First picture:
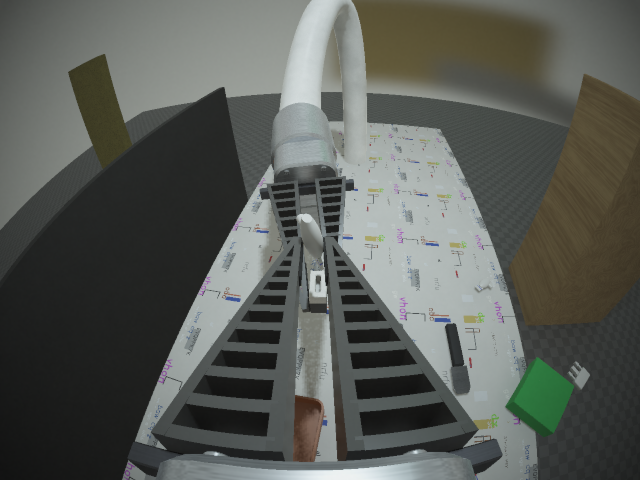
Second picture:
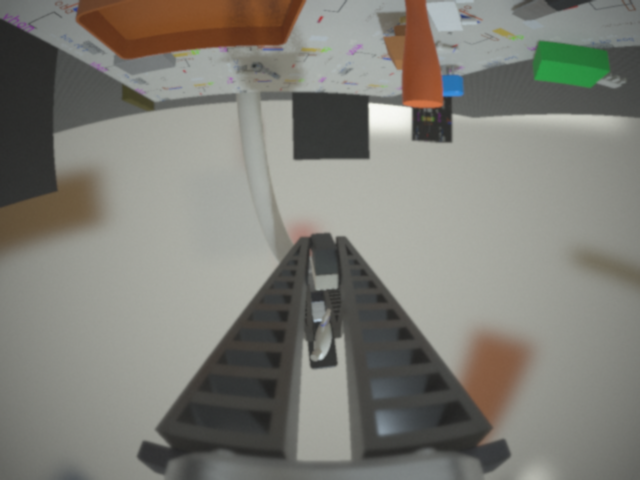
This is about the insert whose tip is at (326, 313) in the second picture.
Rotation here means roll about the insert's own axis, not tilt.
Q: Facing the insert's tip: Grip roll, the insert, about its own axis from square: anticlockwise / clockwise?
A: Clockwise

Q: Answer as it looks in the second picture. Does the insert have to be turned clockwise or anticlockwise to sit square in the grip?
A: Anticlockwise

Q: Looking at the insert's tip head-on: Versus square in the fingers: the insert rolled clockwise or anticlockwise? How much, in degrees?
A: 24° clockwise

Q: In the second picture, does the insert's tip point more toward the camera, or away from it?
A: Toward

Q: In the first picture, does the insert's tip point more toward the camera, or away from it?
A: Away
